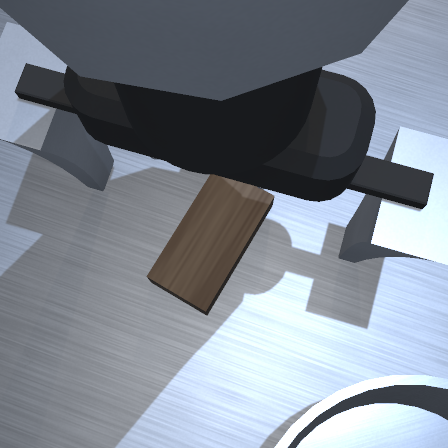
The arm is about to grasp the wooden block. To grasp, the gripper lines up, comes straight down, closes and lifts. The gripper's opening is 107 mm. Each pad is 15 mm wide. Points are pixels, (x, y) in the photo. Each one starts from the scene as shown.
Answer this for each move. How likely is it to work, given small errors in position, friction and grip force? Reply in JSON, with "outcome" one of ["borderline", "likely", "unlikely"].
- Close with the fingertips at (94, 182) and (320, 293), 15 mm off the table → {"outcome": "borderline"}
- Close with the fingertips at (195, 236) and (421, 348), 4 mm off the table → {"outcome": "unlikely"}
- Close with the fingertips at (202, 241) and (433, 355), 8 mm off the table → {"outcome": "unlikely"}
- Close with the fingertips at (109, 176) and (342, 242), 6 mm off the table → {"outcome": "likely"}
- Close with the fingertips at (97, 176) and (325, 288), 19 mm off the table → {"outcome": "unlikely"}
